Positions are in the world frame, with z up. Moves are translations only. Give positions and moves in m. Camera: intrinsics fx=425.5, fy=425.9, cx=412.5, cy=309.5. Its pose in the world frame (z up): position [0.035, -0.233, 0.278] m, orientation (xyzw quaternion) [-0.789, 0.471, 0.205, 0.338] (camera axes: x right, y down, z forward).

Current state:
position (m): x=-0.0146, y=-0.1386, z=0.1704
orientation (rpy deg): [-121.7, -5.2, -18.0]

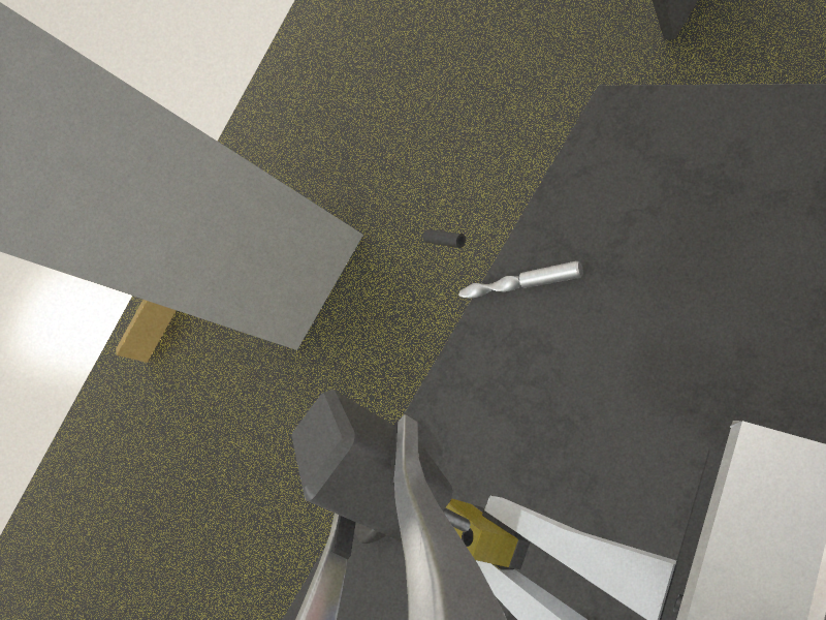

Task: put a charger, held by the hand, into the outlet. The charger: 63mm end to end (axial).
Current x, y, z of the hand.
x=-0.0146, y=-0.1386, z=0.1704
